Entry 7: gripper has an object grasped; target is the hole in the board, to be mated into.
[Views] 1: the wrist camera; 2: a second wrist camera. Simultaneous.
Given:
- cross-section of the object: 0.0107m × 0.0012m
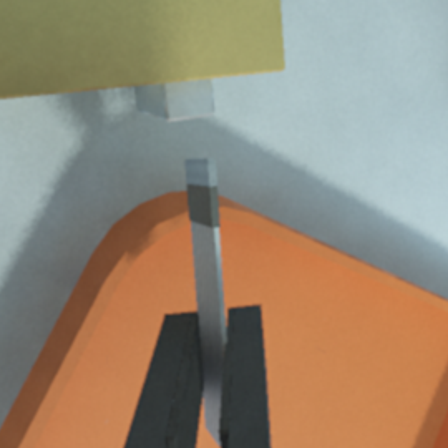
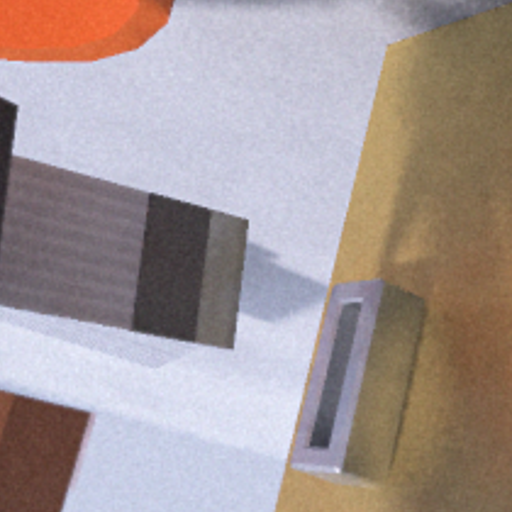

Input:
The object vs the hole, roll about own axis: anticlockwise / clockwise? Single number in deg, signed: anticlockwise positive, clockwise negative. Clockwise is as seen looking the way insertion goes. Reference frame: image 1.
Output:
0
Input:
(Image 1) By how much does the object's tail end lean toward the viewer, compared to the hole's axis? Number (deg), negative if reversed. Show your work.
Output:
Leading end at (199, 158)
30 mm back along its center line: (213, 354)
If it were straight, that would be at (217, 335)
The difference has a component of 21.8 px toward the viewer
At about 3.72 px/mm, that's 21.8 / 3.72 = 5.9 mm
Its tail end leans asin(5.9 / 30) = 11° that way, so its leading end points away from the viewer
Answer: 11
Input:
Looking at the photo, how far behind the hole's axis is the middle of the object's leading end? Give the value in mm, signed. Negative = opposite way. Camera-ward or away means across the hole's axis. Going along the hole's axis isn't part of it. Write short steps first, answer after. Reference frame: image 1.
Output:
Image 1: leading end at (199, 158), hole at (173, 113)
Image 2: leading end at (236, 284), hole at (333, 372)
Let g be the gap along the axis, d the offset away from image 1's camera, and s the offset to the right in image 1
s ≈ 3.0 mm
In image 1 it looks 7.3 mm out along the axis: 0.99 g - 0.12 d = 7.3
In image 2 it looks -3.6 mm across the axis (down is positive): -0.85 d + 0.52 s = -3.6
Solving: g = 8.1 mm, d = 6.1 mm
Answer: 6.1
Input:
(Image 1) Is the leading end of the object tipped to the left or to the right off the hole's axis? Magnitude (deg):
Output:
2° right
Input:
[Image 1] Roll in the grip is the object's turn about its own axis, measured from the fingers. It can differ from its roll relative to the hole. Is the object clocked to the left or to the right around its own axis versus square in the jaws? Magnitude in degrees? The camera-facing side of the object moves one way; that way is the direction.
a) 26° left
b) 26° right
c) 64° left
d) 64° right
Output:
b
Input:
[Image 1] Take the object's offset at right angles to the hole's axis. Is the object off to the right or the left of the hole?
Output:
It's off to the right.
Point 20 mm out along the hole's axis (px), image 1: (188, 249)
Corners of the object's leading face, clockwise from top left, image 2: (239, 220), (249, 219), (233, 349), (224, 349)
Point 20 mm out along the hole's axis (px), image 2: (127, 286)
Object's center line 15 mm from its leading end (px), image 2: (83, 248)
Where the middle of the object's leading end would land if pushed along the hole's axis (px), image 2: (311, 317)
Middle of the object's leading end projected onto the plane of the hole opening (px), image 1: (193, 106)
